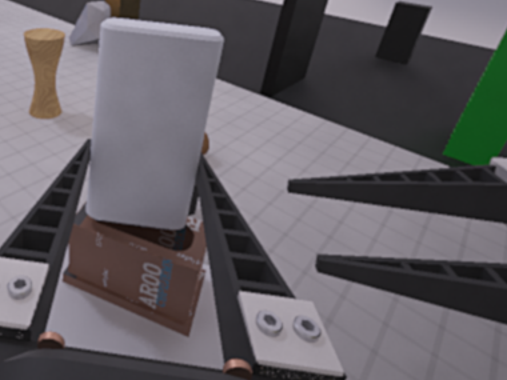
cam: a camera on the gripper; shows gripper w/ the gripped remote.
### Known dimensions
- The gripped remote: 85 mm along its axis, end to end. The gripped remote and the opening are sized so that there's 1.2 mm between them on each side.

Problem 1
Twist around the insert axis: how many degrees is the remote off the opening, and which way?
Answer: 18°, counterclockwise

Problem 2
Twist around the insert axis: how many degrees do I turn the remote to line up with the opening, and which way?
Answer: 18°, clockwise

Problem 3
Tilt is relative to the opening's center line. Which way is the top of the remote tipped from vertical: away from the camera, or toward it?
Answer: away

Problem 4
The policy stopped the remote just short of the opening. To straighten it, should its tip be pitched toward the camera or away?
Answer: Its tip should be pitched away from the camera.

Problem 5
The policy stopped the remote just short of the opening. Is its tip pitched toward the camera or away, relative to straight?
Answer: Its tip is pitched toward the camera.

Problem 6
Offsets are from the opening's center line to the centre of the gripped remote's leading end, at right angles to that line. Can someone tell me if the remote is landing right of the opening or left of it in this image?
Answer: It's landing left of it.

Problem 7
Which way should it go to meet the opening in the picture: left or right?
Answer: Right

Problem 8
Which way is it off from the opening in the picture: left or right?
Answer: Left
